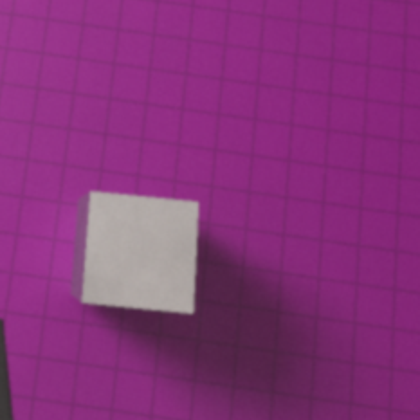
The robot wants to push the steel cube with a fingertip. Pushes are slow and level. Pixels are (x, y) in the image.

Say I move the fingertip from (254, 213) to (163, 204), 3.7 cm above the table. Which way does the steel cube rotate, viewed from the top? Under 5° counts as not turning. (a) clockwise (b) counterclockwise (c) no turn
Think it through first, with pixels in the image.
In the image, it goes mostly left.
The center of mass is at (130, 250). Projected to the push's height, it's at (137, 251).
The push's line passes above the center of mass.
Pushing left, above the center of mass, turns it counterclockwise.
Answer: b
